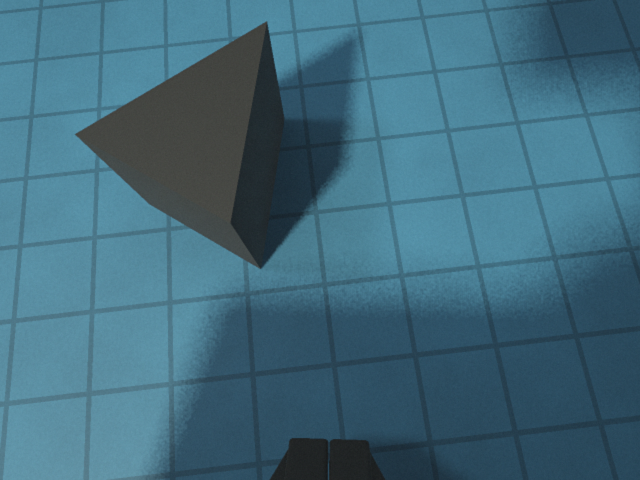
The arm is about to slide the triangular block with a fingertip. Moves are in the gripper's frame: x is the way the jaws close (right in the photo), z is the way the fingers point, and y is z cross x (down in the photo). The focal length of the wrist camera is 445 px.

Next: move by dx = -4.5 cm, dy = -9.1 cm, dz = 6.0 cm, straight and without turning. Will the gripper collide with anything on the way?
Yes.

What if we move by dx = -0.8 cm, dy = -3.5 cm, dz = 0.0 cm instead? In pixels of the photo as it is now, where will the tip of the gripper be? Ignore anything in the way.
[290, 306]
